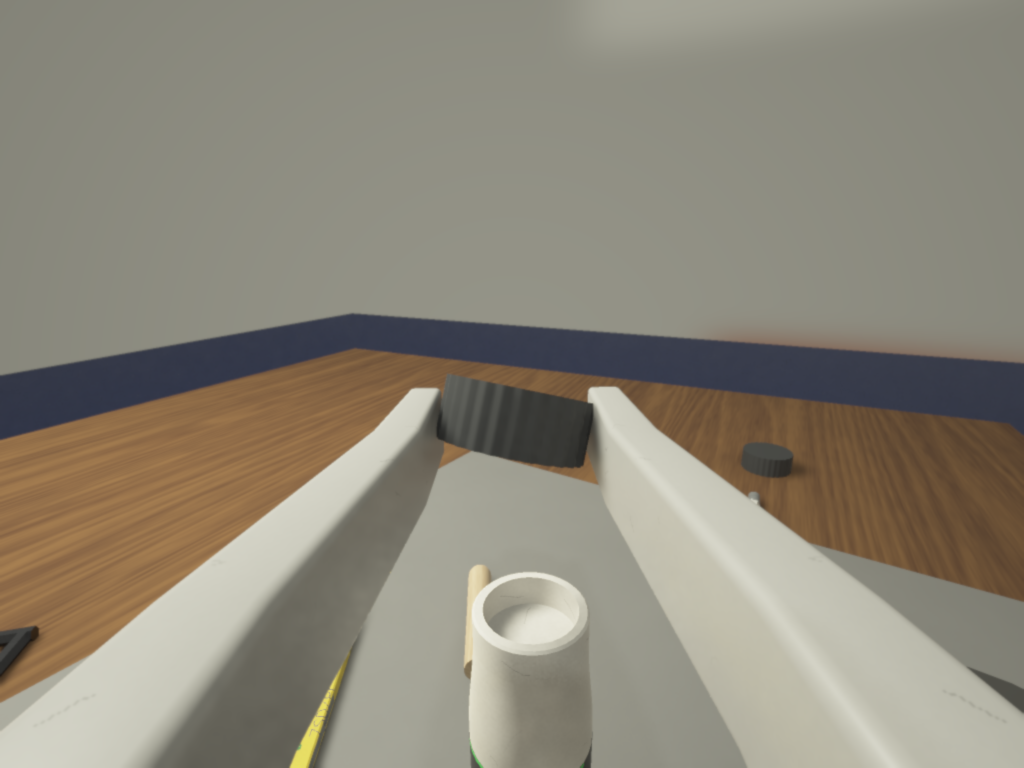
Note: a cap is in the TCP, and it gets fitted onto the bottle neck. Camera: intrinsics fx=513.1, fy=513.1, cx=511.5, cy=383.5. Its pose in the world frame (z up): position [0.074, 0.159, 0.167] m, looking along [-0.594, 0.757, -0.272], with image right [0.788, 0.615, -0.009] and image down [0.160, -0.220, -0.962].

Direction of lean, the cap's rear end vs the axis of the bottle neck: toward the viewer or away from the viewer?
away

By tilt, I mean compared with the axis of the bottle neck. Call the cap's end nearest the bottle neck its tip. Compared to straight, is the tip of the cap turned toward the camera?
Yes

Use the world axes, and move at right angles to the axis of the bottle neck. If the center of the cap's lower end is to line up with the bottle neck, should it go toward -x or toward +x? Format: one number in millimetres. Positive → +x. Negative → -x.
4.6

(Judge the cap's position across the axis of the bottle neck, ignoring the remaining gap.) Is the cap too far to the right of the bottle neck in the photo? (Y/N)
N

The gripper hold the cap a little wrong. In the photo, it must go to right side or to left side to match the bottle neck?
Right side

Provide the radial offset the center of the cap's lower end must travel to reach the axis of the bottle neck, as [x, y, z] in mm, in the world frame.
[4.6, 2.4, 0.0]

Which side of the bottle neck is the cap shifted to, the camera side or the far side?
The far side, 0.9 mm.

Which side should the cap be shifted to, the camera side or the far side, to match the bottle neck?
The camera side, 0.9 mm.

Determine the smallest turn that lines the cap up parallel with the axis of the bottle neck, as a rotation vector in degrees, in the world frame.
[20, 0, 0]

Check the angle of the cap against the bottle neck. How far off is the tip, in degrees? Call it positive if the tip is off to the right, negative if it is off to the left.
-12°

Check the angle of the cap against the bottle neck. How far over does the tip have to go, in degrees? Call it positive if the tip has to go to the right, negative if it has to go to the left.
+12°

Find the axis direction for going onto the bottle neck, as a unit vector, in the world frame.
[0.00, 0.00, -1.00]

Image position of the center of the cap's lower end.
(508, 449)

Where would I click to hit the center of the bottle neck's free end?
(530, 607)

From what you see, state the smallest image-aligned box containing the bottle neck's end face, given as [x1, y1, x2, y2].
[474, 572, 587, 651]

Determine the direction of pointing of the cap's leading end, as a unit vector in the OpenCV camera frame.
[-0.20, 0.98, -0.01]

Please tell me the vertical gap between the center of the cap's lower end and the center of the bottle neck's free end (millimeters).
43.9

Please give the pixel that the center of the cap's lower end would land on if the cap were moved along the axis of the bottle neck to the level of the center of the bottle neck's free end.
(510, 605)

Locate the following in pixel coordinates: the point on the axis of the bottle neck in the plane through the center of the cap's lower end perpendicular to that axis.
(530, 450)
